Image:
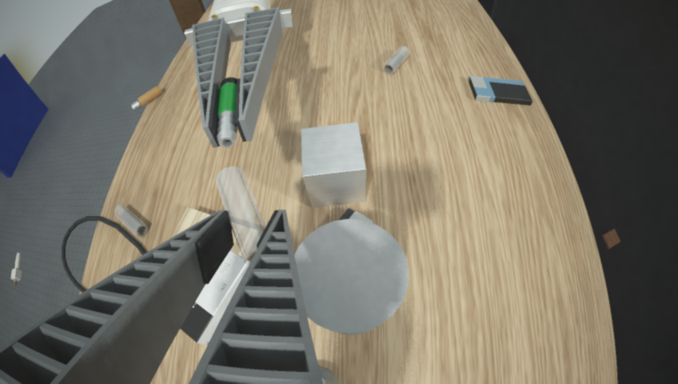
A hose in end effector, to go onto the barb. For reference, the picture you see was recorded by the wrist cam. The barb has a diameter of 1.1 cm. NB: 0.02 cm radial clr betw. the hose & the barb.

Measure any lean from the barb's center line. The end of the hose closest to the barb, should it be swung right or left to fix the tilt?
It should be swung right.
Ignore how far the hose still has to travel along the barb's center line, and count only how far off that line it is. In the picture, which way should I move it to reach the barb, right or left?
left
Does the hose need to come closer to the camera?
Yes.
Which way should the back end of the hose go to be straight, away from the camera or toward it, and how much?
Away from the camera, 7 degrees.
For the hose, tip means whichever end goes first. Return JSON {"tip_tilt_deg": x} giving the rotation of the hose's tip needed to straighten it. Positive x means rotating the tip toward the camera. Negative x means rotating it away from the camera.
{"tip_tilt_deg": 7}
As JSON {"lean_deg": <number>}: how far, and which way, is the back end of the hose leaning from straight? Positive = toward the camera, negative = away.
{"lean_deg": 7}
